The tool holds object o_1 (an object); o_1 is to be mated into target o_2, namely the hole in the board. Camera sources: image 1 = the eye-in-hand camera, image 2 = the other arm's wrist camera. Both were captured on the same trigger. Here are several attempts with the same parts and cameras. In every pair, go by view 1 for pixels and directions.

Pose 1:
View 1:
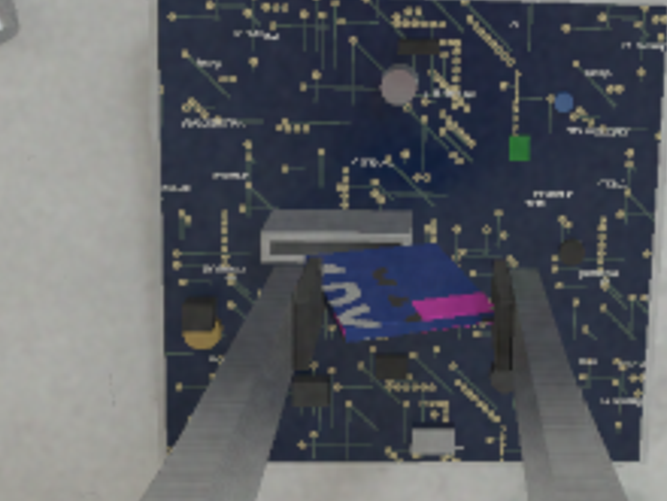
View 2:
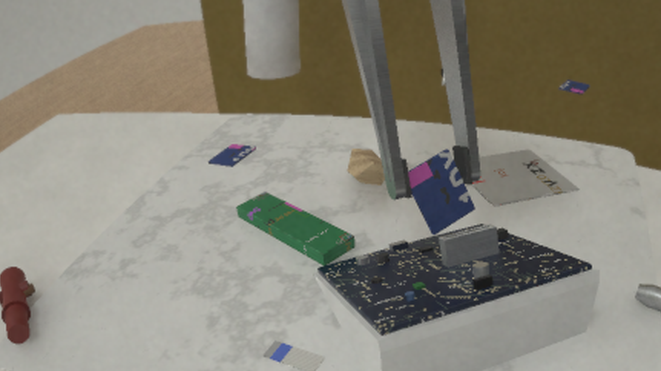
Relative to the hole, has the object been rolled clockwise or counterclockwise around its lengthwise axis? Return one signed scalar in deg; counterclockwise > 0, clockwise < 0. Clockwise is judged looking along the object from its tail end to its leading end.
0
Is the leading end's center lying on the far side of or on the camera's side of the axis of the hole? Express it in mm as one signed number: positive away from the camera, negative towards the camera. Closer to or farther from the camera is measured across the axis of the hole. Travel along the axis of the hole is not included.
-3
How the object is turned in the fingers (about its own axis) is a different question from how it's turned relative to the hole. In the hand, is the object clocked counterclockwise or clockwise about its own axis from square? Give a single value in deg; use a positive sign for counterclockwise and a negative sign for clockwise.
0
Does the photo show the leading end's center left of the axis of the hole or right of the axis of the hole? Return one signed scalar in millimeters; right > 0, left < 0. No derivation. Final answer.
7
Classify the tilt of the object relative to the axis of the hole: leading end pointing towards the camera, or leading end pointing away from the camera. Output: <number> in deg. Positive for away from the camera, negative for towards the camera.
5
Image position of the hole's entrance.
[335, 248]
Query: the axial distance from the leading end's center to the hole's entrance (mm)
7 mm

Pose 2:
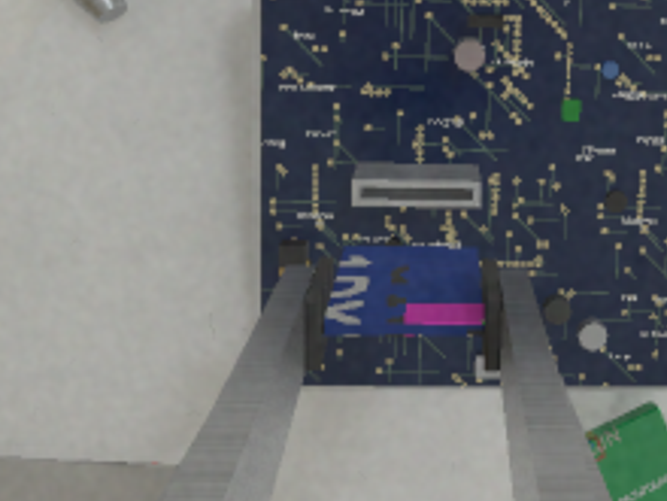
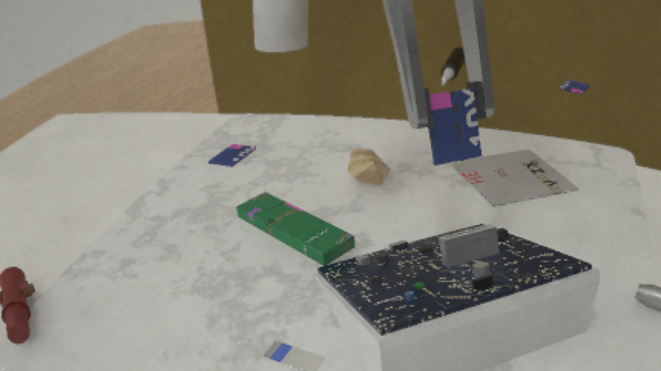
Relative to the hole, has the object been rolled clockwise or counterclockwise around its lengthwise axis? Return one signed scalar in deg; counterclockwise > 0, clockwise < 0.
0
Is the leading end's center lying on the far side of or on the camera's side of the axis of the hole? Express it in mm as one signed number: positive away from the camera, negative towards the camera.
0
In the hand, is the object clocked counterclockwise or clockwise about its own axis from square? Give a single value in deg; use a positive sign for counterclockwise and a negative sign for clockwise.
0
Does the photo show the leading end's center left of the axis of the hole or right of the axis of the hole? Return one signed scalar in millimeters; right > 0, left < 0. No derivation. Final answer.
0
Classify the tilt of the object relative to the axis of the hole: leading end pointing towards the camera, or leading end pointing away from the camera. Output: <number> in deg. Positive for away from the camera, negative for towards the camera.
0
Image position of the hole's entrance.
[416, 194]
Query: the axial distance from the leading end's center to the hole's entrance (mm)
34 mm

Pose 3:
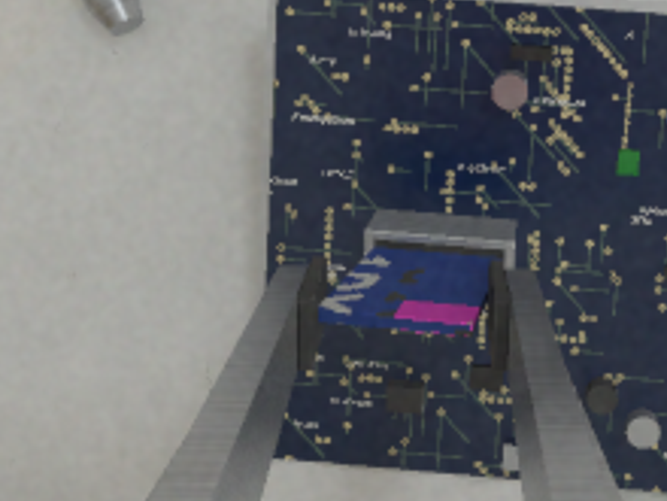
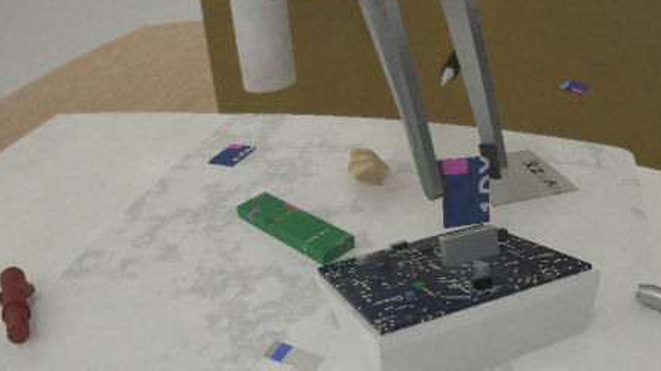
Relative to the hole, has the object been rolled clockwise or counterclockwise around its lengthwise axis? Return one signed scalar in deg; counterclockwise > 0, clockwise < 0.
2
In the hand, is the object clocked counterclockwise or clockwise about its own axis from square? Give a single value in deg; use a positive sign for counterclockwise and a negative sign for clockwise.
0
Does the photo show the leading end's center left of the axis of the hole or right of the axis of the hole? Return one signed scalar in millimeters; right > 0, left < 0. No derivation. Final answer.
0
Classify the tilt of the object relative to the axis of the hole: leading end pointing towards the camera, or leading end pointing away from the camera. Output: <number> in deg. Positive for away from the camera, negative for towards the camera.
0
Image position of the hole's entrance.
[439, 252]
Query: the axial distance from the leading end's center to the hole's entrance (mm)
3 mm
